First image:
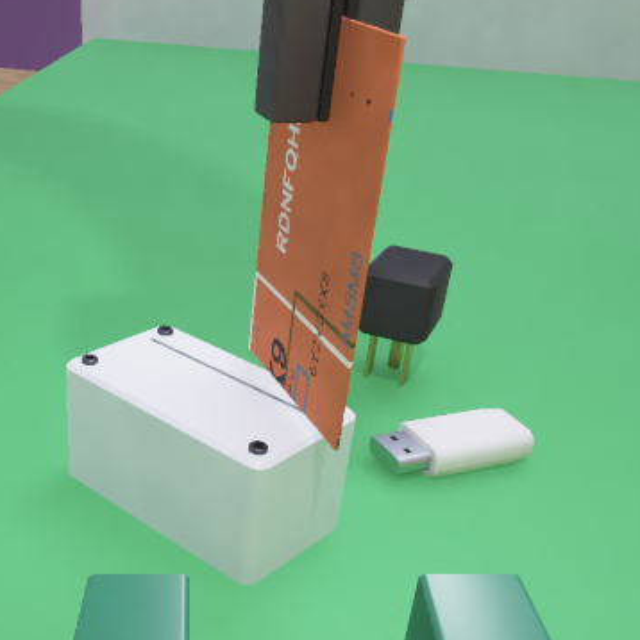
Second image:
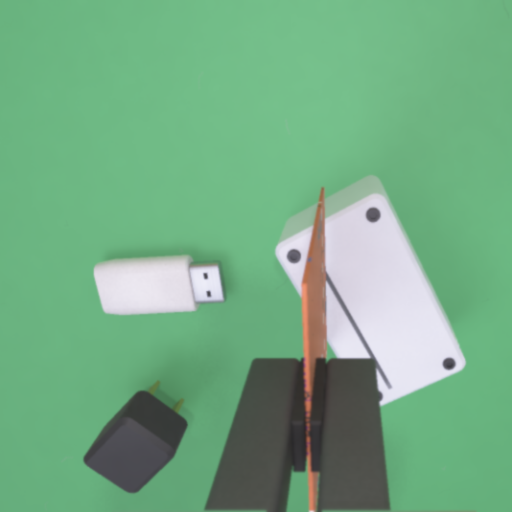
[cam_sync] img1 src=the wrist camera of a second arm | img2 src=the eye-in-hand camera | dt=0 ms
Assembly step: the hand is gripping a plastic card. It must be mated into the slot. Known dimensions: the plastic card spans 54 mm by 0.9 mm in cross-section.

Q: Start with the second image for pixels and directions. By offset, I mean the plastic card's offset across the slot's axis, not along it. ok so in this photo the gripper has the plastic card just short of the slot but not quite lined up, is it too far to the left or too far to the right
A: too far to the left
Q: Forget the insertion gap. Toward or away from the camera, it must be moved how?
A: Away from the camera
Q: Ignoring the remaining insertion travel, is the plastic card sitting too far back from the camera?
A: No.
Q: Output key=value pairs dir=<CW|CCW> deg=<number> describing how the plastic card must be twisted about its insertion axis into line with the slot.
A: dir=CCW deg=27.9
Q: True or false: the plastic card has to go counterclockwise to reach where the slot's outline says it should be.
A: True.
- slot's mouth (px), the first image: (222, 372)
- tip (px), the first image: (289, 394)
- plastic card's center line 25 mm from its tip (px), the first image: (300, 301)
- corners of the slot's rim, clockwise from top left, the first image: (150, 340), (154, 338), (303, 409), (299, 411)
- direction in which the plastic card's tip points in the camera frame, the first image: [-0.05, 0.84, 0.55]
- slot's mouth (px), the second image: (355, 327)
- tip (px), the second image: (324, 273)
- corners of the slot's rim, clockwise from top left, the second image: (315, 261), (319, 259), (391, 386), (387, 388)
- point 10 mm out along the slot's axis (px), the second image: (356, 339)
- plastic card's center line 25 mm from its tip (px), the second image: (321, 301)
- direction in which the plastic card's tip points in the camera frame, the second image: [0.00, -0.43, 0.90]
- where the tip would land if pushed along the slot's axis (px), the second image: (324, 270)
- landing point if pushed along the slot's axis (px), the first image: (288, 405)
